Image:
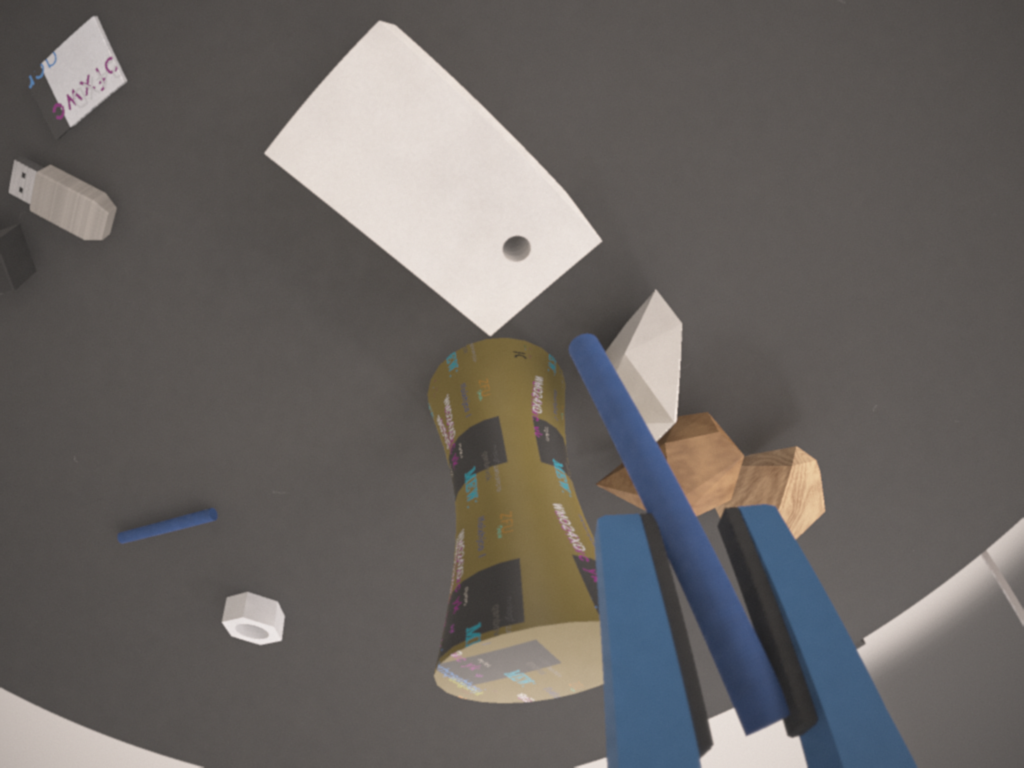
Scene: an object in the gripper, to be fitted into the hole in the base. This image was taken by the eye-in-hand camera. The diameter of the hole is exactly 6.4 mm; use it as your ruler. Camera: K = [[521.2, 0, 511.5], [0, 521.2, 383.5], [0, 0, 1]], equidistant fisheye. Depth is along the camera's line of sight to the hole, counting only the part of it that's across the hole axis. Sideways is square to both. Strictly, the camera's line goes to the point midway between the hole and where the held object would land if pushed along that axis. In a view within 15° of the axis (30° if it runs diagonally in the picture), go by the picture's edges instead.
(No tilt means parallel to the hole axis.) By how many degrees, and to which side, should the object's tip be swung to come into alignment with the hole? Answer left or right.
4 degrees, right

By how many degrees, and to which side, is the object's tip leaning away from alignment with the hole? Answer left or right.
4 degrees, left

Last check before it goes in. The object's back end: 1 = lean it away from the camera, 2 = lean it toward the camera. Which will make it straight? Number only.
2

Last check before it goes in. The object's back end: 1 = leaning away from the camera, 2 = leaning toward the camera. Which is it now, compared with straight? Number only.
1

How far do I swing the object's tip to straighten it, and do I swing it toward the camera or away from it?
4°, away from the camera

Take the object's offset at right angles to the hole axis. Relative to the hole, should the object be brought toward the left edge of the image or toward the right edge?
It should be brought toward the left edge.

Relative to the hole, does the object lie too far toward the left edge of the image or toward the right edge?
It lies too far toward the right edge.

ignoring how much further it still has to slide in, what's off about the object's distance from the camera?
it's too far
